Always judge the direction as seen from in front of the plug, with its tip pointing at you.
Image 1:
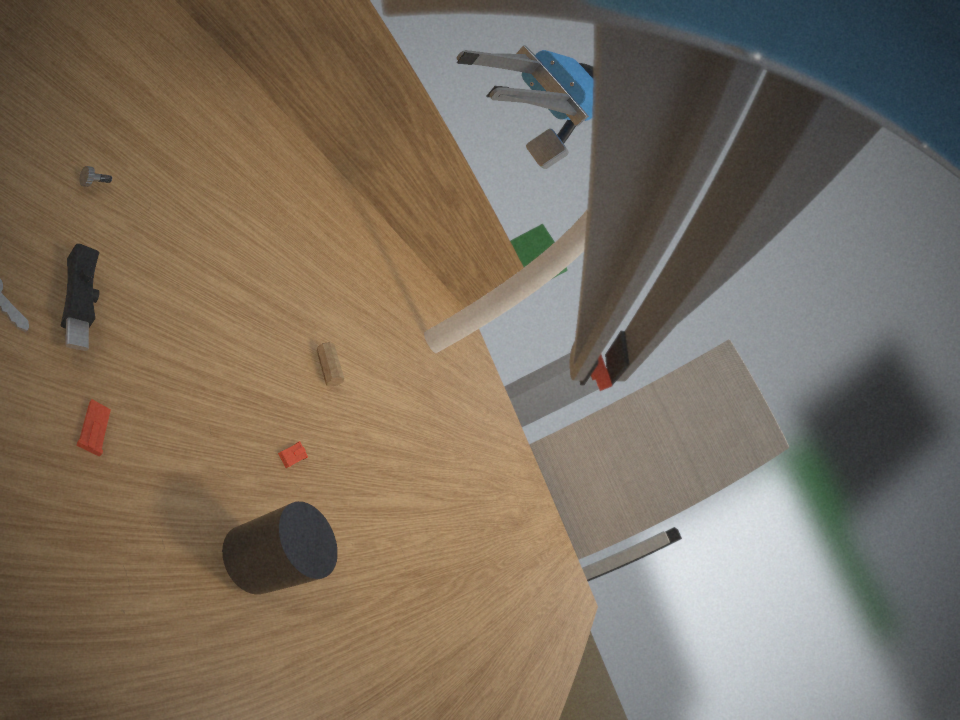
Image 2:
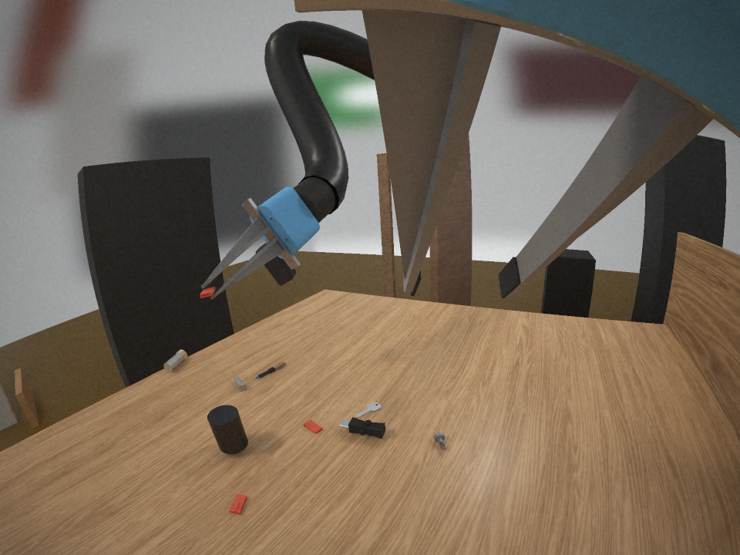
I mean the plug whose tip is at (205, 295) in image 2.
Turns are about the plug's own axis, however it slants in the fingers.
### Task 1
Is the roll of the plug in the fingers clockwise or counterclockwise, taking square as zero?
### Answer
clockwise
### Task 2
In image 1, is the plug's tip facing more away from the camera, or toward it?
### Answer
away
